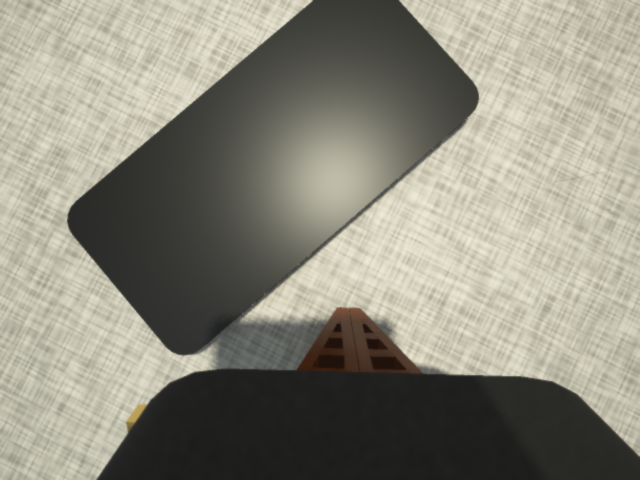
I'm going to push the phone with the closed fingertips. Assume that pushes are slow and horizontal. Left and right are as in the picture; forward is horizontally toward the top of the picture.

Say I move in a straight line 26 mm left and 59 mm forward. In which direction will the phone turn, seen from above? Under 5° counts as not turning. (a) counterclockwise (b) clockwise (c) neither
c
